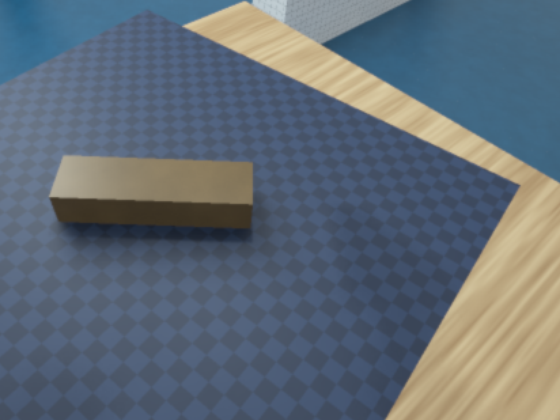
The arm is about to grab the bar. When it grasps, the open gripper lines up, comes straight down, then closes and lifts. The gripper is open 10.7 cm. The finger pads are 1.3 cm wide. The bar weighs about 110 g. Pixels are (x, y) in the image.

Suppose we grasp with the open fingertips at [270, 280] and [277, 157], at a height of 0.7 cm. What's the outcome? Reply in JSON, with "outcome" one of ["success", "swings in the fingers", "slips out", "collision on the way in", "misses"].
{"outcome": "misses"}
